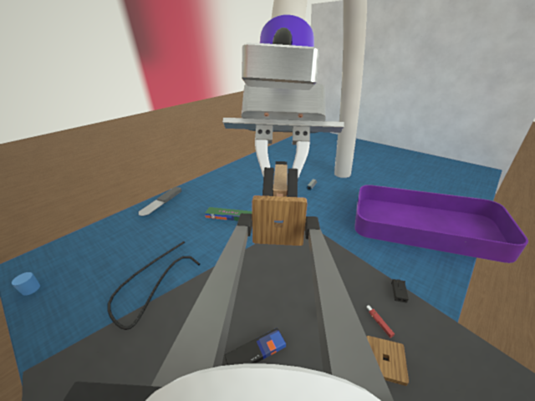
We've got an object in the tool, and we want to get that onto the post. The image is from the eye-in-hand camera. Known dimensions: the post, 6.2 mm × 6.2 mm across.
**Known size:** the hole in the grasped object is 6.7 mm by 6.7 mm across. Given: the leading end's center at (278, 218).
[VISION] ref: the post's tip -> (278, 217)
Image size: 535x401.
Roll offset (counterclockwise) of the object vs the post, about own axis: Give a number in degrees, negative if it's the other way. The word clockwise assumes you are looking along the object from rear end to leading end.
0
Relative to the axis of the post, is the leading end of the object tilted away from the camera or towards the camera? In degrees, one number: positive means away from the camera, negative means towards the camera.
0
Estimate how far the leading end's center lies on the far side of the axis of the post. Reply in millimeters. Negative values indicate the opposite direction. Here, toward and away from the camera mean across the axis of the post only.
-11
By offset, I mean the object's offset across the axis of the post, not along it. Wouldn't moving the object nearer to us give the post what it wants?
No
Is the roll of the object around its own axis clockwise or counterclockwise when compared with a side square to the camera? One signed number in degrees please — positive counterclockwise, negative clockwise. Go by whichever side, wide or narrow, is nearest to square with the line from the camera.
0
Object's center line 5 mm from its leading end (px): (278, 222)
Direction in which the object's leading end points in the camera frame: [0.05, -0.48, 0.88]
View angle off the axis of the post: 33°
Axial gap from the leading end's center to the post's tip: 18 mm
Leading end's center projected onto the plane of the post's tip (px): (279, 206)
